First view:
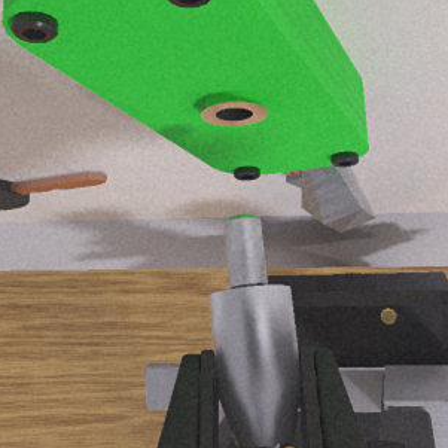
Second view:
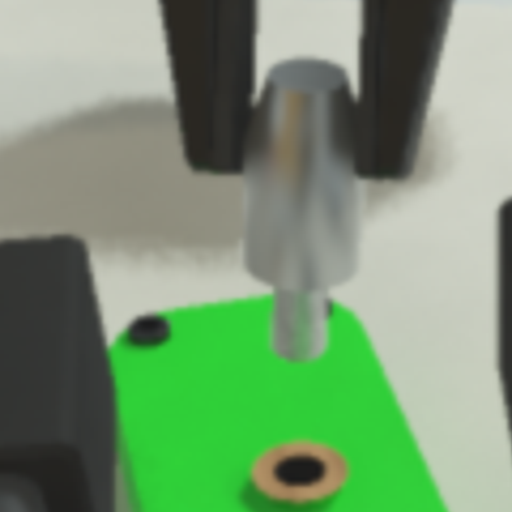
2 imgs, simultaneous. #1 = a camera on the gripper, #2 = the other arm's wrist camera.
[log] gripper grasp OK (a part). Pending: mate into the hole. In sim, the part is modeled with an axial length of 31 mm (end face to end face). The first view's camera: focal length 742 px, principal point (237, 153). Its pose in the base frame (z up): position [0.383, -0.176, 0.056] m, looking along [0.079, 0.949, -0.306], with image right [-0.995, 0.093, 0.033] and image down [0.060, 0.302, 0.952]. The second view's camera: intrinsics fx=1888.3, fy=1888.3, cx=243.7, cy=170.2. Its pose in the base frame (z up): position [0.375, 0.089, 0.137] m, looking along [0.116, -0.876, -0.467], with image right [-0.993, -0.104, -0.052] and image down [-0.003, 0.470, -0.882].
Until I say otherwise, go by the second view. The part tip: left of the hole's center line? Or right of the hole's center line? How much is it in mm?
0.3 mm right
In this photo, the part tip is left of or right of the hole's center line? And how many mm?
0.3 mm right
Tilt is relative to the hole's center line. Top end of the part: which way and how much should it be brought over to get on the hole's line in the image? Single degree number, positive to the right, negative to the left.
-4°
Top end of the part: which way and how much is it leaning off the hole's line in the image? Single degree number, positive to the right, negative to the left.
4°
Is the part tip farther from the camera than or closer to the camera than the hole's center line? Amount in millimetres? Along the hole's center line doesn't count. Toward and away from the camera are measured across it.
1.2 mm closer
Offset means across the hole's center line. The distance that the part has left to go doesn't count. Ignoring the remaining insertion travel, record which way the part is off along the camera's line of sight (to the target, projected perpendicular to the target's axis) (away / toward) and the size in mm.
Toward, 1.2 mm
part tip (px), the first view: (241, 217)
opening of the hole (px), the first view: (234, 114)
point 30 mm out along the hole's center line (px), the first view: (241, 315)
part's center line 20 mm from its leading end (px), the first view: (256, 357)
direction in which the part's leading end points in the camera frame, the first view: [-0.10, -0.95, 0.31]
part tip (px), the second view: (298, 352)
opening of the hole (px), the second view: (300, 471)
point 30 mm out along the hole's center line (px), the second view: (288, 224)
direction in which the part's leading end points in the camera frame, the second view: [-0.02, 0.88, 0.48]
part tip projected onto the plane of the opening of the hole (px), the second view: (303, 477)
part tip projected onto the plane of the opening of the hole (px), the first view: (237, 116)
